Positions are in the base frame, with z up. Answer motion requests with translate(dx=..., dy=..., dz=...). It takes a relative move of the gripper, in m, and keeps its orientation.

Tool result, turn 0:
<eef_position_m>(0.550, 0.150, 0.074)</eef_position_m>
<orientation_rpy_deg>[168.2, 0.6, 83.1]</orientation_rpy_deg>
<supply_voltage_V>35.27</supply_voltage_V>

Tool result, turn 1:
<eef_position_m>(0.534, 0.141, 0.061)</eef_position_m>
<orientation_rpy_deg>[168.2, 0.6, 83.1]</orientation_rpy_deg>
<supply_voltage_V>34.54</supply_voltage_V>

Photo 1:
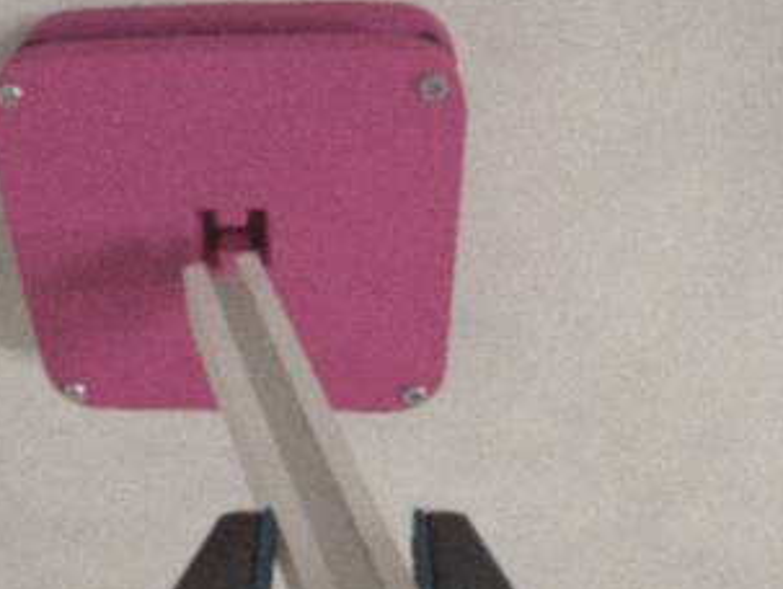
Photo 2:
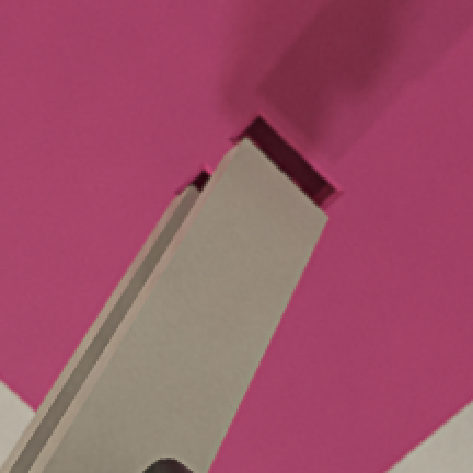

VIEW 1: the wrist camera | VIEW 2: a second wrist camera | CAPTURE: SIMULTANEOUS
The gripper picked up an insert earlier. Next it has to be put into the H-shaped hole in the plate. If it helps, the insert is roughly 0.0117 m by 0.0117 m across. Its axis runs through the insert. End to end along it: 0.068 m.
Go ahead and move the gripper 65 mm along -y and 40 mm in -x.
translate(dx=-0.040, dy=-0.065, dz=0.000)
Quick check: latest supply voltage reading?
34.54 V
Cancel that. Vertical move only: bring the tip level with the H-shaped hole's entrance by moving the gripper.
translate(dx=0.000, dy=0.000, dz=-0.011)
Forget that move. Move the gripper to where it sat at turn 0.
translate(dx=0.016, dy=0.009, dz=0.013)
